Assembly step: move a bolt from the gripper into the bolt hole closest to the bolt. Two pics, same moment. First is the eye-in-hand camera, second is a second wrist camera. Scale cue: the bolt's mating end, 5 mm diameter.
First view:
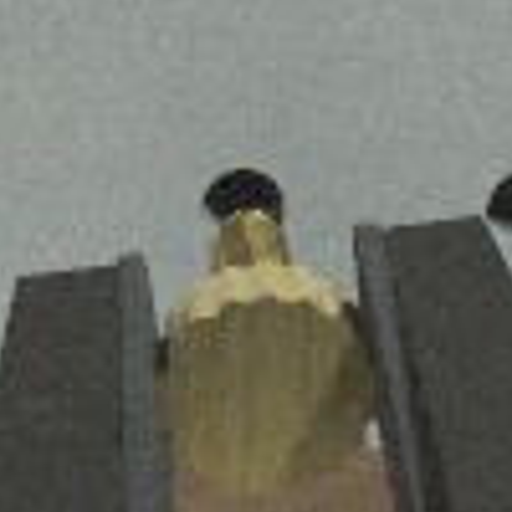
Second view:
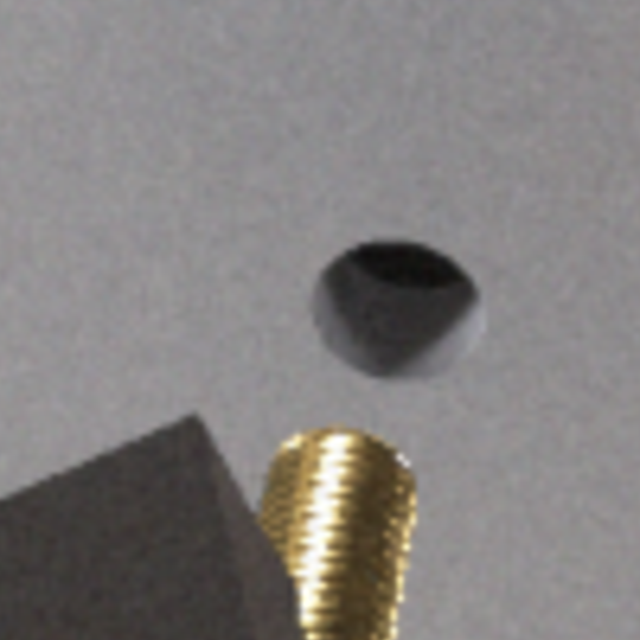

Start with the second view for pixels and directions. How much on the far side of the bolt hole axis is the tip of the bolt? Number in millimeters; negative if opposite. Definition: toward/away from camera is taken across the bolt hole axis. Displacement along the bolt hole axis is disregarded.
0.4
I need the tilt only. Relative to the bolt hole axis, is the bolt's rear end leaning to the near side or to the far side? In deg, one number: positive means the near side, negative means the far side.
0
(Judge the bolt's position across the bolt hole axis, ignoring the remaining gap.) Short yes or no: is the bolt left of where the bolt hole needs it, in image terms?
Yes
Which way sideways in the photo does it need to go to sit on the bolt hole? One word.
right
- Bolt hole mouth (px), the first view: [243, 208]
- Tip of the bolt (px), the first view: [248, 245]
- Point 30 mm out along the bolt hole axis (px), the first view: [267, 390]
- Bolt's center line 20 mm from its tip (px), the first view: [265, 373]
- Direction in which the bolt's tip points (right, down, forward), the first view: [-0.01, -0.27, 0.96]
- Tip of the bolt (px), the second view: [342, 484]
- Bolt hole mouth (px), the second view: [397, 311]
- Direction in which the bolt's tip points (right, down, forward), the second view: [0.18, -0.59, 0.79]
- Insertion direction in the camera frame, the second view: [0.18, -0.59, 0.79]
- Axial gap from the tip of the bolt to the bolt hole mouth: 9.4 mm
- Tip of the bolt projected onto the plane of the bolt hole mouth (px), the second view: [376, 317]
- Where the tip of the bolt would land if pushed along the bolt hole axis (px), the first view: [242, 198]
